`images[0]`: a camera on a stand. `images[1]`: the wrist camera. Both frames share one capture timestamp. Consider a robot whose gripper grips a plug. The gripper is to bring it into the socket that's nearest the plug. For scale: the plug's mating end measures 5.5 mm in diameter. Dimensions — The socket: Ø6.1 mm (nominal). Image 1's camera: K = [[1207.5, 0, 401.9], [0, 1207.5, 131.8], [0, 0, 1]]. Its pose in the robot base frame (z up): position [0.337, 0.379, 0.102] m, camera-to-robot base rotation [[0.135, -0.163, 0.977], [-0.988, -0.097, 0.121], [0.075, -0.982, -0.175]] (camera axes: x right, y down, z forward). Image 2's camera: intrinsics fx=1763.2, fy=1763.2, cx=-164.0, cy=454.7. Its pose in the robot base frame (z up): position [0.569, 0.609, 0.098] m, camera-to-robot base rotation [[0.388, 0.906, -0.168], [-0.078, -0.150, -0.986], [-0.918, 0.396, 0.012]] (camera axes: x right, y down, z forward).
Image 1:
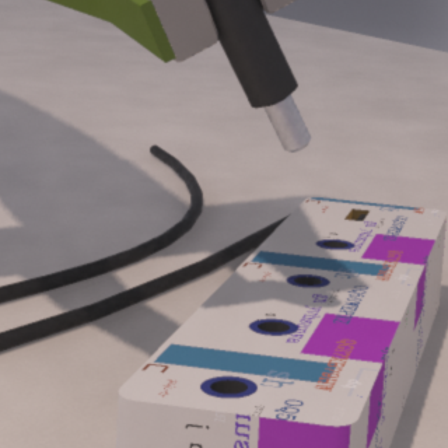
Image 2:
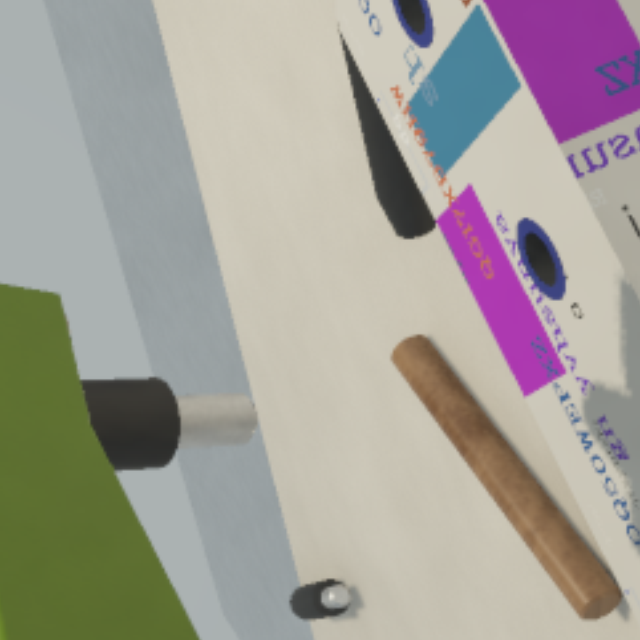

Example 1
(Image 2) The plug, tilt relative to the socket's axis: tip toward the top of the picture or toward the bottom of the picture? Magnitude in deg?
Down, 17 degrees

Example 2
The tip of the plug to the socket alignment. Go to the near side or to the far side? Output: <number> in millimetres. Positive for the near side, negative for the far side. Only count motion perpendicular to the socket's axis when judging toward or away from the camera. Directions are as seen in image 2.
2

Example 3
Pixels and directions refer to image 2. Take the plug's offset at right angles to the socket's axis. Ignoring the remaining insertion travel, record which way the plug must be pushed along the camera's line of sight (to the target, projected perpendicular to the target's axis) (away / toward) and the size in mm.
Toward, 2 mm

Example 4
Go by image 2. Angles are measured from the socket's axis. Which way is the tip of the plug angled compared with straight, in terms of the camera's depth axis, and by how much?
Away from the camera, 24°

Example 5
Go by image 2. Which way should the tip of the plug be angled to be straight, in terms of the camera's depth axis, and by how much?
Toward the camera, 24°

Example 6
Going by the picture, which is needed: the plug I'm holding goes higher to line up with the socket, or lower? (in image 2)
higher

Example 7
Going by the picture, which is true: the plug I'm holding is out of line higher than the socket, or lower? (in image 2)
lower
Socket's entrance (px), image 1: (273, 327)
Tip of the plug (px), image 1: (299, 146)
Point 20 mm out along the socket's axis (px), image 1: (279, 223)
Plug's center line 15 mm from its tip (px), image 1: (265, 75)
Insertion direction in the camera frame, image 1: [-0.07, 0.98, 0.17]
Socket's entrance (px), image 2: (540, 259)
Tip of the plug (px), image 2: (247, 418)
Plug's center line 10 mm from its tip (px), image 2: (164, 422)
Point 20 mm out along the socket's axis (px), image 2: (362, 335)
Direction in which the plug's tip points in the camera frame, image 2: [0.93, -0.05, 0.35]
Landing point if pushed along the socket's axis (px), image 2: (547, 289)
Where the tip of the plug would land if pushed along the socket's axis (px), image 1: (288, 323)
